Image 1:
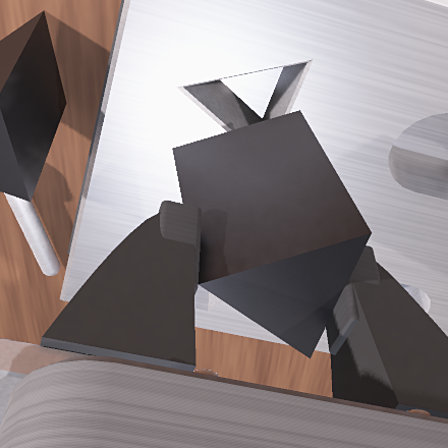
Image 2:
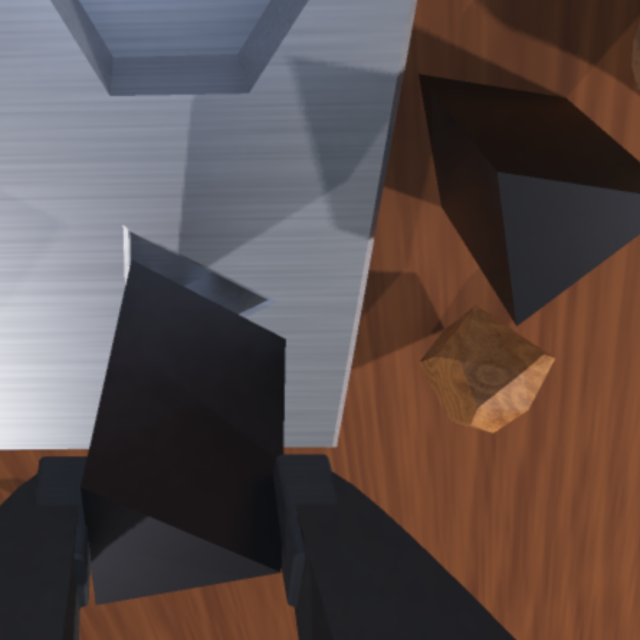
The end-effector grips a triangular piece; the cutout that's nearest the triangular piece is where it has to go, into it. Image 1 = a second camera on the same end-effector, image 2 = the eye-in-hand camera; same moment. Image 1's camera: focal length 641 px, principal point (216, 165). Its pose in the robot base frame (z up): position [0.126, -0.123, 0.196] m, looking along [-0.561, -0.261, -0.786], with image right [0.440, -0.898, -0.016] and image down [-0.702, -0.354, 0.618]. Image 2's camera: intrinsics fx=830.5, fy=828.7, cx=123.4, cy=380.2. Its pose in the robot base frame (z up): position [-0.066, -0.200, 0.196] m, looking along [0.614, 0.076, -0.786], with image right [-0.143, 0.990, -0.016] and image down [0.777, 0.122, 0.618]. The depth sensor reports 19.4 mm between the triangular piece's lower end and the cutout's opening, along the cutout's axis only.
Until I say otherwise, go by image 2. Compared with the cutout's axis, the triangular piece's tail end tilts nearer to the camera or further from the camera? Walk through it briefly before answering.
If it were straight, the triangular piece would be seen about 35° from end-on
It's seen about 44° from end-on
Its tail end leans 44 - 35 = 9° further from the camera, so its leading end points nearer to the camera
=> Further
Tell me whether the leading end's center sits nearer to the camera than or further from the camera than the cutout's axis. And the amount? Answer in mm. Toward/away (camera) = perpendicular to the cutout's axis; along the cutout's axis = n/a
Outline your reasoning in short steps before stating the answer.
Image 2: leading end at (183, 331), cutout at (176, 303)
Image 1: leading end at (244, 160), cutout at (251, 106)
Let g be the gap along the axis, d the offset away from image 2's camera, and s the offset to the right in image 2
s ≈ 1.2 mm
In image 2 it looks 5.9 mm out along the axis: 0.54 g + 0.84 d = 5.9
In image 1 it looks 14.7 mm out along the axis: 0.55 g - 0.8 d - 0.24 s = 14.7
Solving: g = 19.4 mm, d = -5.4 mm
=> Nearer, 5.4 mm
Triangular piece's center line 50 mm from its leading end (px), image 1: (289, 281)
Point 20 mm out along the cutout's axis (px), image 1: (253, 146)
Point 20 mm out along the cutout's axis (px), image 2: (179, 355)
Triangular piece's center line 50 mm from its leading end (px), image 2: (154, 536)
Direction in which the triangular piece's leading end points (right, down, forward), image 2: [0.14, -0.72, 0.67]
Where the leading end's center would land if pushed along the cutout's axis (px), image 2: (180, 282)
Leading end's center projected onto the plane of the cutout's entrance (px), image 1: (243, 121)
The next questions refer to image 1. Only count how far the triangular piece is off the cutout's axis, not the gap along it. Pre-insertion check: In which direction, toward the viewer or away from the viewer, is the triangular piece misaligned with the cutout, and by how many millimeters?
Away from the viewer, 5.0 mm
